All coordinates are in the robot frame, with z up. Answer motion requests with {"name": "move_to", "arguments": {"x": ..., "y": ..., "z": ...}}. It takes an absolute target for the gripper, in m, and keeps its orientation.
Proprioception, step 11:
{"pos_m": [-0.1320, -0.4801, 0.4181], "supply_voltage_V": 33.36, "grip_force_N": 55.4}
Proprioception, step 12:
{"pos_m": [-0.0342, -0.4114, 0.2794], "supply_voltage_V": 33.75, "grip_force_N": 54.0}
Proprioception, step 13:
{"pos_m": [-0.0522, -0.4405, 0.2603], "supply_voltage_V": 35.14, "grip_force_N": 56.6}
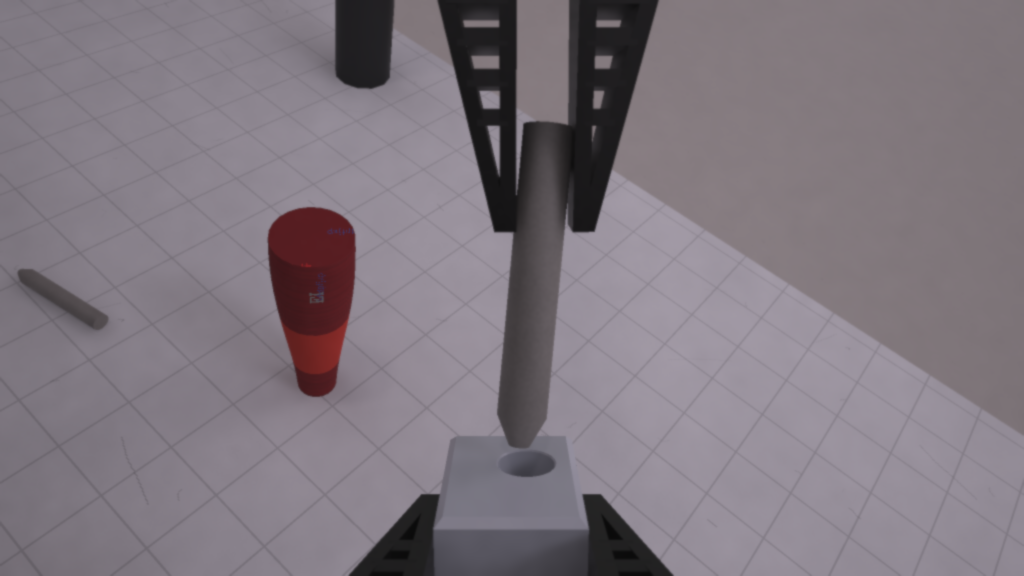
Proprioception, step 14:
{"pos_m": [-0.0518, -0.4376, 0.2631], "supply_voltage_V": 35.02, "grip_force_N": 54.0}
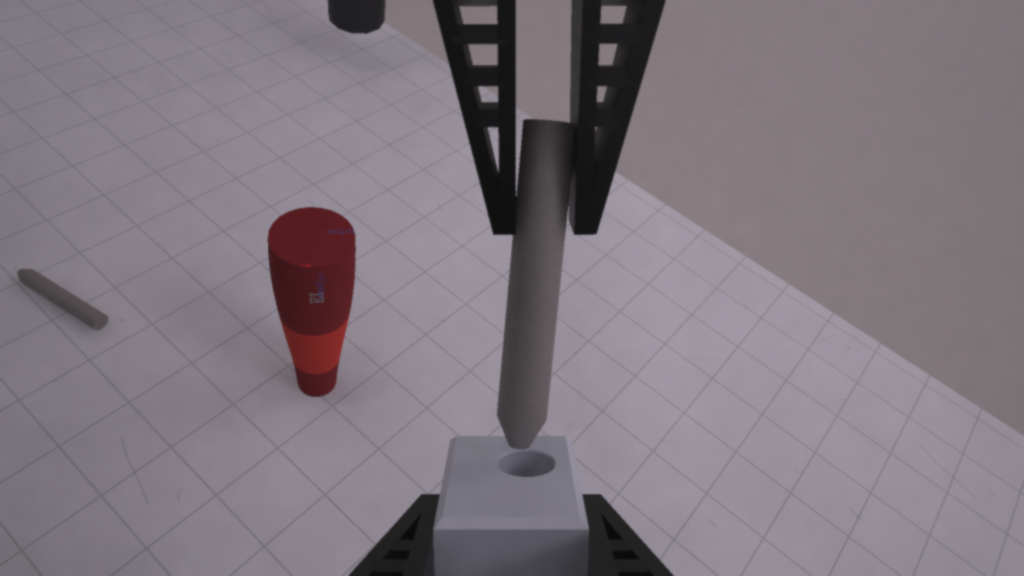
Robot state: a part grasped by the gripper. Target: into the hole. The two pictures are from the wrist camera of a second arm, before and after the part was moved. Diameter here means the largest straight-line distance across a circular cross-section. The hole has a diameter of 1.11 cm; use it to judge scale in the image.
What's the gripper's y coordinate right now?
-0.4376
